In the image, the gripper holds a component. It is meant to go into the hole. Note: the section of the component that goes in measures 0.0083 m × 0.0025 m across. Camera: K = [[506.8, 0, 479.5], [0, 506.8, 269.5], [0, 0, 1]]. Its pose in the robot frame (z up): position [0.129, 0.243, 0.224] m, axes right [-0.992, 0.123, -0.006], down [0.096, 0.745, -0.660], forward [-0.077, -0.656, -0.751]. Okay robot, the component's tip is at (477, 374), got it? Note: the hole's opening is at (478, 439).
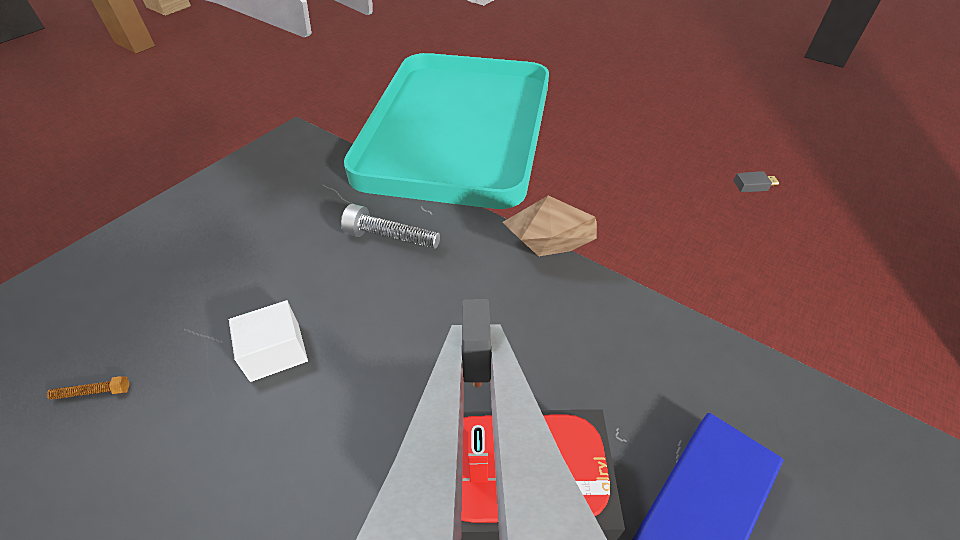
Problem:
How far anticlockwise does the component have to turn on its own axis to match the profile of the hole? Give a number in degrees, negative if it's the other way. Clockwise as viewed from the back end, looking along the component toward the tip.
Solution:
-0.4
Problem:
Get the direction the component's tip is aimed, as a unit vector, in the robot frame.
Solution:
[0.00, 0.00, -1.00]
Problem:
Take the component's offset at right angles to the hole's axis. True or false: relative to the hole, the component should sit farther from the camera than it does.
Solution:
False
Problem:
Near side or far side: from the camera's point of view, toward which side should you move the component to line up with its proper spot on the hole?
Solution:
Near side
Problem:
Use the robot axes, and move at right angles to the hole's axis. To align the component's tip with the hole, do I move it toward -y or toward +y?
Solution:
+y
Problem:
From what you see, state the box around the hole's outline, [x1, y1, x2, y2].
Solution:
[473, 427, 482, 452]
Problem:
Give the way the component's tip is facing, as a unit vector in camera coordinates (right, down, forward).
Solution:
[0.01, 0.66, 0.75]
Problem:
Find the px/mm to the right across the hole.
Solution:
3.0
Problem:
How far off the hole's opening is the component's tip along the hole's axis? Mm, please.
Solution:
38 mm
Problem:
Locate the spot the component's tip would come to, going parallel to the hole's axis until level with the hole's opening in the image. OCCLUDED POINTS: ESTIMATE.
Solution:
(478, 431)
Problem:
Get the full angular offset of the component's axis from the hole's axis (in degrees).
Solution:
0.0°
